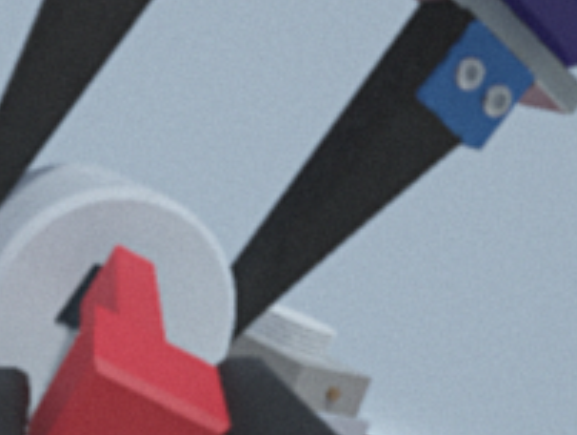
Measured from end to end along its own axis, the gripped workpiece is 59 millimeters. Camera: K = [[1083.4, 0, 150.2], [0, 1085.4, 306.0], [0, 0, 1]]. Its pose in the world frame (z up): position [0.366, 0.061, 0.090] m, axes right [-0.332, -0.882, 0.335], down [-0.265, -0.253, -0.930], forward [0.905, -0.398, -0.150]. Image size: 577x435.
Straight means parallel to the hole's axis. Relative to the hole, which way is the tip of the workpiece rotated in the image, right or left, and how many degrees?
Right, 17 degrees
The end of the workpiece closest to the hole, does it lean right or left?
It leans right.
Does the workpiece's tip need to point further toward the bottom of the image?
Yes
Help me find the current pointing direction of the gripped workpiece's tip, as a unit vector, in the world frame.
[0.96, -0.26, 0.15]
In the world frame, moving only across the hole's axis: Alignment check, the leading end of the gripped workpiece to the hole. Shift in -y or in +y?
+y
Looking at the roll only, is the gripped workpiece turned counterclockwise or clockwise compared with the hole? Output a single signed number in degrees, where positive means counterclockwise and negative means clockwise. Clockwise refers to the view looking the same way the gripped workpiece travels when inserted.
9
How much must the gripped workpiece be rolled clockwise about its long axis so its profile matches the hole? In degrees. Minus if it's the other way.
9
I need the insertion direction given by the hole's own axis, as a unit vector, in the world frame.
[1.00, 0.00, -0.01]
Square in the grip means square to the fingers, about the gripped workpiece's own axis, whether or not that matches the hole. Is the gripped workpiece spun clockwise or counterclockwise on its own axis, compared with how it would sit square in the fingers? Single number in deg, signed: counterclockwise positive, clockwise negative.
-31
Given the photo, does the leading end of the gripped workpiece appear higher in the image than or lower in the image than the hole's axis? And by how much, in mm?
higher, 4 mm
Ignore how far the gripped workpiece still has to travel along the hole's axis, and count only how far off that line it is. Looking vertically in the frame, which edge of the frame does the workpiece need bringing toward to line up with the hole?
The bottom edge
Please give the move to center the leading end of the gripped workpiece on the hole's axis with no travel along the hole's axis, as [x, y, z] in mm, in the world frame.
[0.0, 1.7, -4.7]
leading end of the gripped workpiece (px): [118, 285]
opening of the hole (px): [91, 304]
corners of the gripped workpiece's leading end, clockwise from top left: [116, 242], [157, 264], [120, 327], [79, 306]
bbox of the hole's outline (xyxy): [51, 260, 132, 347]
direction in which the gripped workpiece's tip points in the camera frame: [-0.04, -0.32, 0.95]
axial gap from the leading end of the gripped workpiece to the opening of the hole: 4 mm
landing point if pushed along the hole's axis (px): [111, 279]
